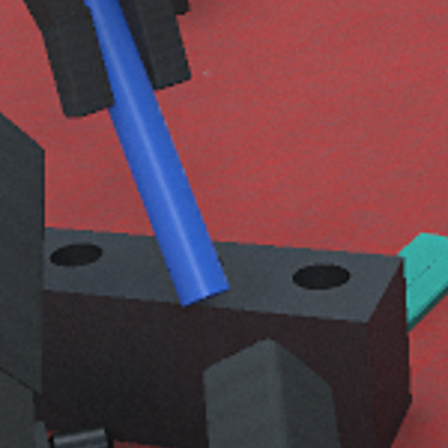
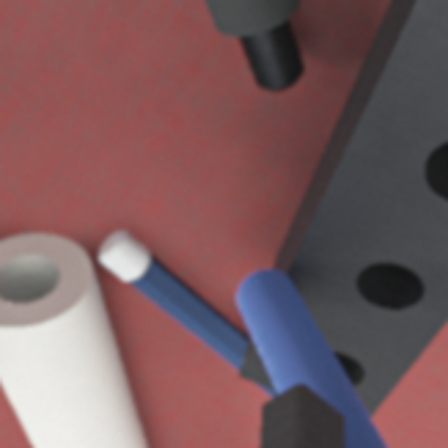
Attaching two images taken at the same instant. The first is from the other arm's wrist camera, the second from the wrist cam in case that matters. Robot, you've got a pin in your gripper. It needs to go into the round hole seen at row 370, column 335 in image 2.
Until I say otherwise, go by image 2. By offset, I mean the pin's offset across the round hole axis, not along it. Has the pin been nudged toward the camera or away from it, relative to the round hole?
Toward it
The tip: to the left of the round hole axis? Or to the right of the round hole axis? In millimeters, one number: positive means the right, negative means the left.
-17.3
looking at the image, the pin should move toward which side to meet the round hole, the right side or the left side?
the right side
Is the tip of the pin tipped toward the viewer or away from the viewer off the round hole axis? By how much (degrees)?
Away, 25°
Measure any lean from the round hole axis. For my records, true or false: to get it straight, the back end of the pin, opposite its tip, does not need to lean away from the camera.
False
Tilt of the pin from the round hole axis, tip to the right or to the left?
Left
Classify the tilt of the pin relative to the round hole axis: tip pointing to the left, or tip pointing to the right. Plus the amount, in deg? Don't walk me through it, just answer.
Left, 24°
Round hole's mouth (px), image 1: (321, 276)
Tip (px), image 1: (206, 297)
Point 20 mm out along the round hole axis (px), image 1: (315, 193)
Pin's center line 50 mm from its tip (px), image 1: (124, 83)
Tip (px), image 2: (265, 294)
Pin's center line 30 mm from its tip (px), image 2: (312, 385)
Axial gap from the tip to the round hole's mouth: 3.2 mm
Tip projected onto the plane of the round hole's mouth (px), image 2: (269, 282)
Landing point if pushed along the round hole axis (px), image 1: (207, 311)
